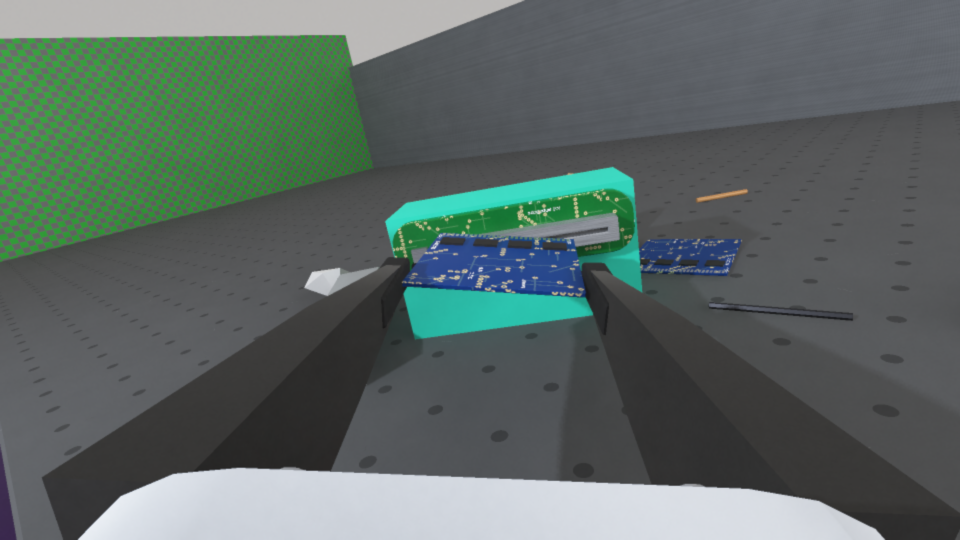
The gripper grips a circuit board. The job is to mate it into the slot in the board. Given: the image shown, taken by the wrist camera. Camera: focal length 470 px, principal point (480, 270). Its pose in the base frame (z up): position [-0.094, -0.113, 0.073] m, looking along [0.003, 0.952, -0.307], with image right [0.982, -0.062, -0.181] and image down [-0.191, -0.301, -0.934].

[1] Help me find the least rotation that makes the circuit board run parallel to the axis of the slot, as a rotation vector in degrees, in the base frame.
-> [0, 0, 3]
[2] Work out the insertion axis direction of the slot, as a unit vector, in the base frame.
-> [0.13, 0.99, 0.00]
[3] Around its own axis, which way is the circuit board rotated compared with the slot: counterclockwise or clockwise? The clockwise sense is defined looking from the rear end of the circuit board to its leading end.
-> clockwise
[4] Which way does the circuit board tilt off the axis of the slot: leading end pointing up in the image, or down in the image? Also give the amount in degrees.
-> up, 1°
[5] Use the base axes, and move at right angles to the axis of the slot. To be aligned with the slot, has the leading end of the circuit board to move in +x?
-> yes
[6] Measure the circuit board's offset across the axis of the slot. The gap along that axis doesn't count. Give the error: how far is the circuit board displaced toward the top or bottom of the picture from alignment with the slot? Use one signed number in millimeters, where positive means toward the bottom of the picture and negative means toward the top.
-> -3.8 mm
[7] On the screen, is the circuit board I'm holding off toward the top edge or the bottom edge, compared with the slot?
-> top
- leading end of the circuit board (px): (506, 237)
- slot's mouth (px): (543, 239)
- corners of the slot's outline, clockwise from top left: (482, 247), (606, 227), (607, 231), (482, 251)
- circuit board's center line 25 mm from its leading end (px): (501, 254)
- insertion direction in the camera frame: [0.07, -0.32, 0.94]
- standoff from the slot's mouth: 12.1 mm
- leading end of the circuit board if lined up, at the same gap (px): (545, 246)
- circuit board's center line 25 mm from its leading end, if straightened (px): (505, 254)
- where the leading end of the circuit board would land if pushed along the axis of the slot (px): (506, 230)
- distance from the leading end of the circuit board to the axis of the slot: 17.8 mm
